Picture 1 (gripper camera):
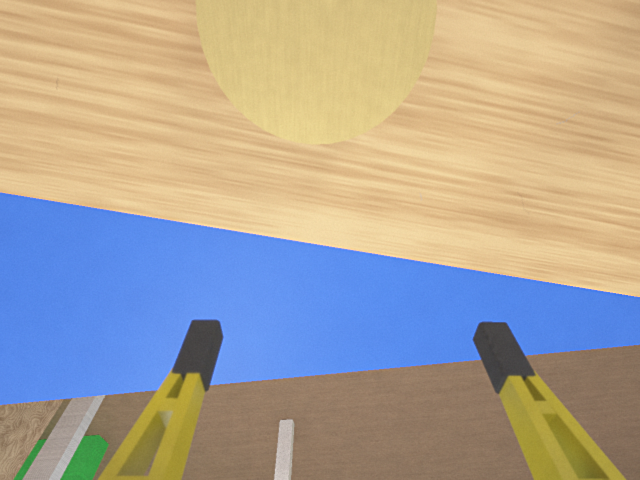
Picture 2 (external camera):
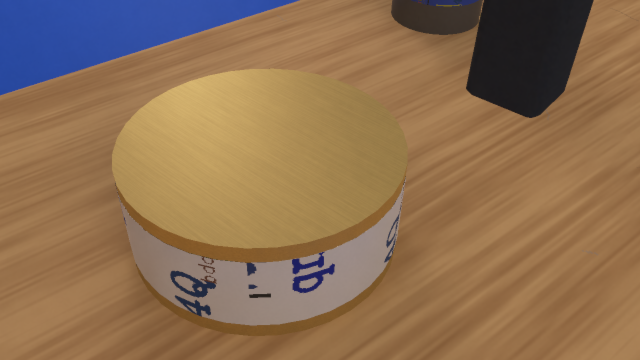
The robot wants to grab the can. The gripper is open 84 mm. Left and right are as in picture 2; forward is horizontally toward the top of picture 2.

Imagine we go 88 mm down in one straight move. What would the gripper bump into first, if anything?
Nothing
